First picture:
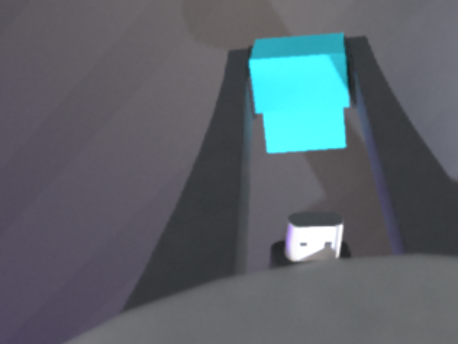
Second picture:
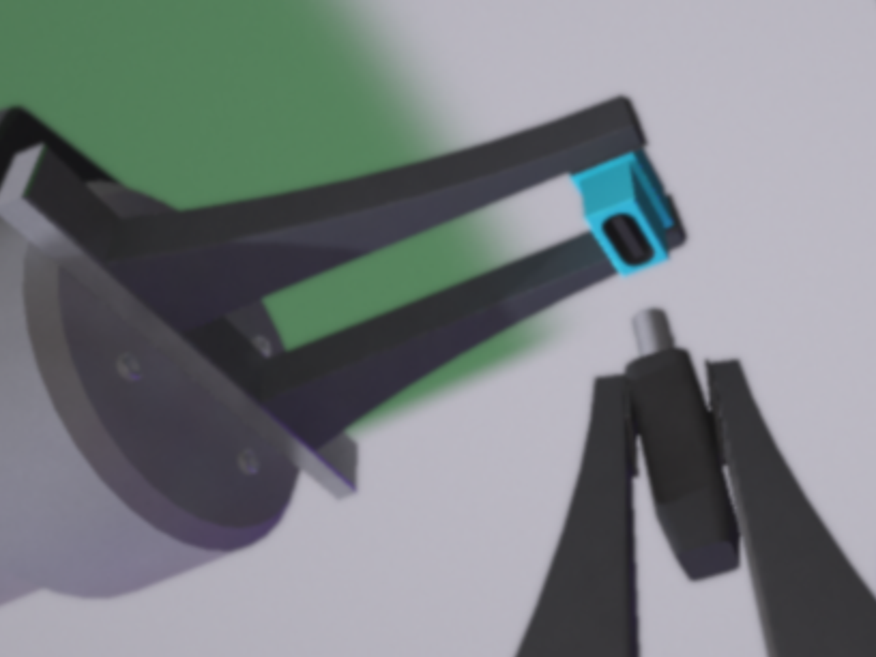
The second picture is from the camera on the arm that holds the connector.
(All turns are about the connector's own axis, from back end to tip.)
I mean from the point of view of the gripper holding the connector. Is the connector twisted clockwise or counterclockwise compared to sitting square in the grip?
Counterclockwise
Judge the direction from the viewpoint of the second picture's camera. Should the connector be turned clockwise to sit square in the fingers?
Yes
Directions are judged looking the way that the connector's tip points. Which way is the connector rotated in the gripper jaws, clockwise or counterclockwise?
Counterclockwise
